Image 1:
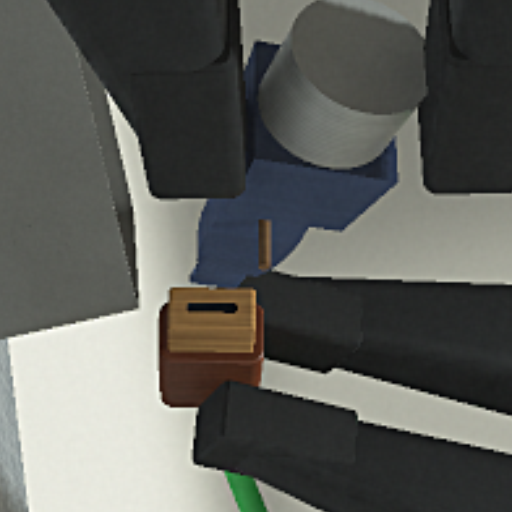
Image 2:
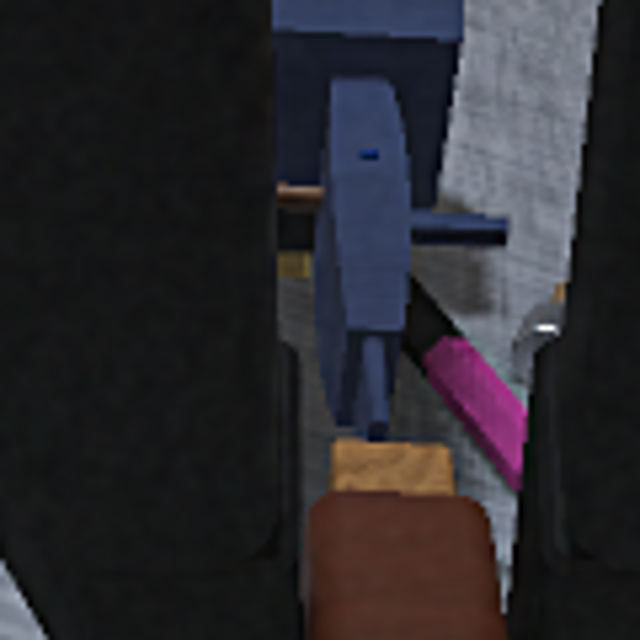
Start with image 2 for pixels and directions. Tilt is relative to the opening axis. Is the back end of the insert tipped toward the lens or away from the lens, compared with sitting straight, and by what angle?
Toward the lens, 15°
